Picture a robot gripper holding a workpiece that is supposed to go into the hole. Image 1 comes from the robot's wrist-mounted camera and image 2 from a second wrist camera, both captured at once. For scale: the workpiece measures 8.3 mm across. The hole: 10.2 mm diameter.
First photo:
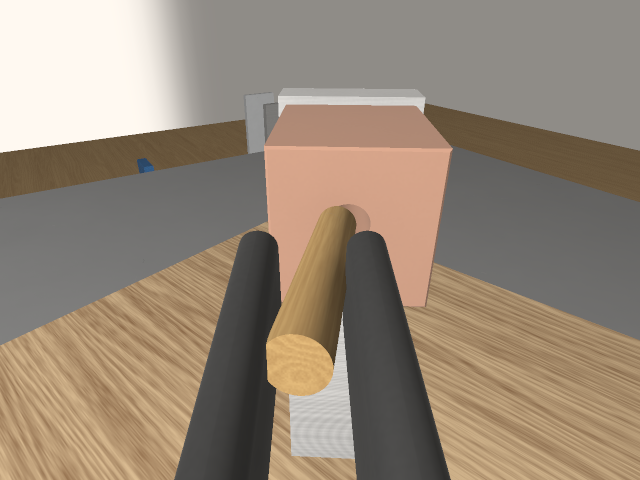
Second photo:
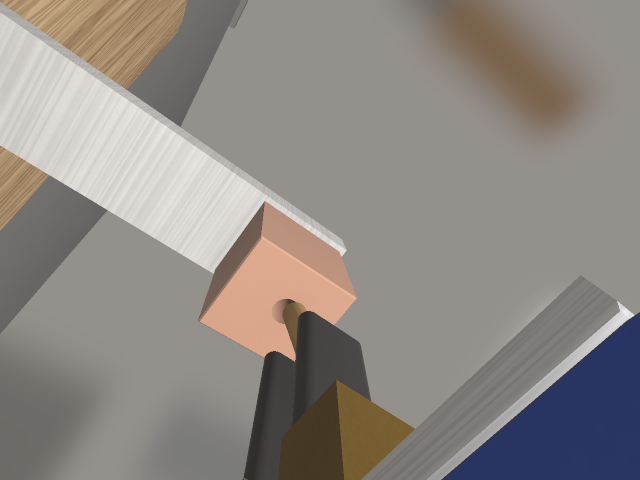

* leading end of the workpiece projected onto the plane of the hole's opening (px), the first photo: (337, 218)
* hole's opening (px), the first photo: (347, 224)
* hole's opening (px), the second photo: (286, 311)
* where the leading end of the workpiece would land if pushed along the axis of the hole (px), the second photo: (293, 308)
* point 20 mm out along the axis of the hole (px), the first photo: (350, 274)
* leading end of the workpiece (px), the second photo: (294, 313)
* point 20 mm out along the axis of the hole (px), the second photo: (287, 345)
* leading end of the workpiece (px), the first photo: (337, 224)
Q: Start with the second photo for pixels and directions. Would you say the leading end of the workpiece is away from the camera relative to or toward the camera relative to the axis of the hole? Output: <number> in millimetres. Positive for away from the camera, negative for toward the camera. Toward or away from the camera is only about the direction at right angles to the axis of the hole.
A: -1.0
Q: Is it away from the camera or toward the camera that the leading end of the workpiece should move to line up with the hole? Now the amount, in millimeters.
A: 1.0 mm away
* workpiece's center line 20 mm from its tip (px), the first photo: (325, 262)
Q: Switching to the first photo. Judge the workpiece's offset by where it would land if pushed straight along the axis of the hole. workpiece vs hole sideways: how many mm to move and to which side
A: 2.4 mm, right
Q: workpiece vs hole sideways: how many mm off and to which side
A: 2.4 mm, left
